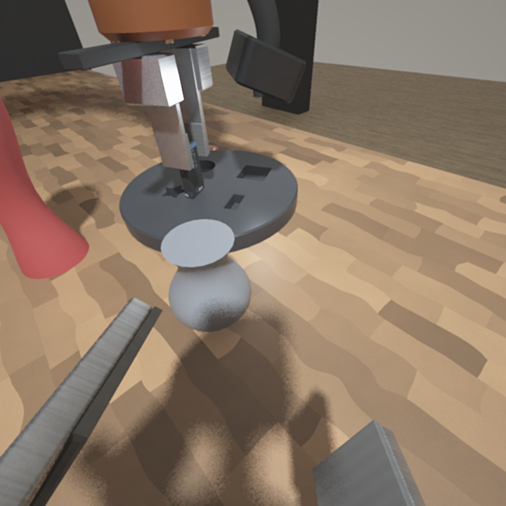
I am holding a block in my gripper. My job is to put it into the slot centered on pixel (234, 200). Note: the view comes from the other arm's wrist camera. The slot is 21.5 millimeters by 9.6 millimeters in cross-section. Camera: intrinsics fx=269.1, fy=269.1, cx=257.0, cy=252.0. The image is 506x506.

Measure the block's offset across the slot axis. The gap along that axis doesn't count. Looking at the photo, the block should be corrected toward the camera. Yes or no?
Yes

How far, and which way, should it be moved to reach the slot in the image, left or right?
29.1 mm right
